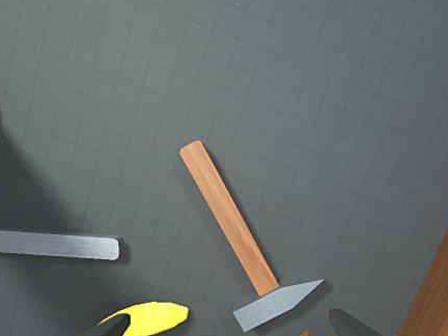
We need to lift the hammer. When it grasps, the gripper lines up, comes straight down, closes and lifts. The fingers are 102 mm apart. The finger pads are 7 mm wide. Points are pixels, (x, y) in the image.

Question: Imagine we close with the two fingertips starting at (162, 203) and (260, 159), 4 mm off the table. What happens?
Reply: It swings in the fingers, since they grip too far from its center of mass.
